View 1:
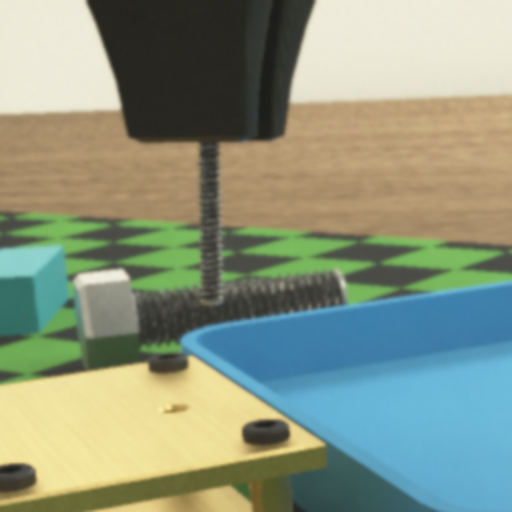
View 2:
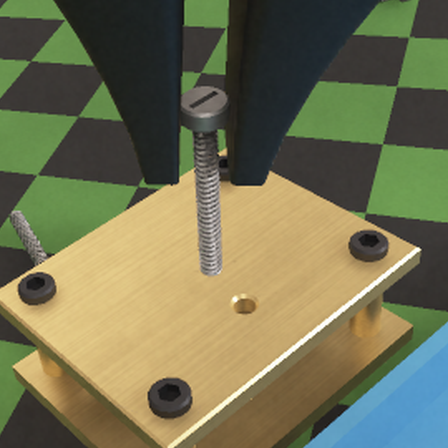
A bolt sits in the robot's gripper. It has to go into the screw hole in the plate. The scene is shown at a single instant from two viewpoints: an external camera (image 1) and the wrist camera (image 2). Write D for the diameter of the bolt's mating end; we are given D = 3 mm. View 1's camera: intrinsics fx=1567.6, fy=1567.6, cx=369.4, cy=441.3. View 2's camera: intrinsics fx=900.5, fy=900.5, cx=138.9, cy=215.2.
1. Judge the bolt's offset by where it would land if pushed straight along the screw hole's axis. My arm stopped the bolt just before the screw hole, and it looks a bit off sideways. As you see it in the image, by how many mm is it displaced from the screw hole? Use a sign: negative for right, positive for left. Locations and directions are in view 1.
-5.9 mm
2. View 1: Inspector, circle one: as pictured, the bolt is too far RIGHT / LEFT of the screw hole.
Right
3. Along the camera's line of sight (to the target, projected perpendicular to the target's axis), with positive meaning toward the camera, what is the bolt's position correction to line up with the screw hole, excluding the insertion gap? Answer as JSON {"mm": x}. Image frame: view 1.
{"mm": -7.4}
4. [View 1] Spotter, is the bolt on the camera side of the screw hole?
Yes
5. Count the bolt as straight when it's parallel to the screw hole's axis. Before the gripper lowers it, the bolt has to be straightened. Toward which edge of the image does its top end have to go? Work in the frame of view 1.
Left
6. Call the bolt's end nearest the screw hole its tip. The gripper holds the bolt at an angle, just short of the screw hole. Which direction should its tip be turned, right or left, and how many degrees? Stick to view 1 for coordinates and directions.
Right, 4 degrees
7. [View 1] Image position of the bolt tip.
(211, 302)
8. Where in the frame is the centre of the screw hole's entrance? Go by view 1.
(174, 408)
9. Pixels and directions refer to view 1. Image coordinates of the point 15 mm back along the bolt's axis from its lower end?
(209, 180)
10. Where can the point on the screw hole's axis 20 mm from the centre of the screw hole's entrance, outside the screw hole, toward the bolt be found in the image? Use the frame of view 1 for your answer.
(159, 257)
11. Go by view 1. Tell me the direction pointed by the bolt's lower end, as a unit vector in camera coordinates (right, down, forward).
[-0.01, 0.96, 0.28]
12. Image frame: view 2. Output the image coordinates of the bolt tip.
(211, 268)
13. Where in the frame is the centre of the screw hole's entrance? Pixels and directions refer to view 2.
(244, 303)
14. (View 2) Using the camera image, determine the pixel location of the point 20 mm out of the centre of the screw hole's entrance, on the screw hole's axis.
(237, 196)
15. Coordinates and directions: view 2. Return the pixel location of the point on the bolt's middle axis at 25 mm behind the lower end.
(204, 110)
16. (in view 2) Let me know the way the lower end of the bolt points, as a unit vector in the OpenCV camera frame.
[0.08, 0.74, 0.67]
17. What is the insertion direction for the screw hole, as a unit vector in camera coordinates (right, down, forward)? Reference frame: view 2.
[0.12, 0.77, 0.62]
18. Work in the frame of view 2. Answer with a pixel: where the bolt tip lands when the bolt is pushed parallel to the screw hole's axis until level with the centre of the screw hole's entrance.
(219, 349)
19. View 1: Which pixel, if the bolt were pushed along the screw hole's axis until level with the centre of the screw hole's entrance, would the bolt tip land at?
(222, 419)
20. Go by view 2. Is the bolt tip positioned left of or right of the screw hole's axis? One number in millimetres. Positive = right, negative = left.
-4.2
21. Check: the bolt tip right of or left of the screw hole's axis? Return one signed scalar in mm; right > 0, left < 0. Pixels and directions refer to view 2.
-4.2
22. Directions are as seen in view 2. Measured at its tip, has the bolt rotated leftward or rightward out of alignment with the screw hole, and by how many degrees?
Leftward, 2°
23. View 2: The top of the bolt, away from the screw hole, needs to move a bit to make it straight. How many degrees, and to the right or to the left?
2° to the left
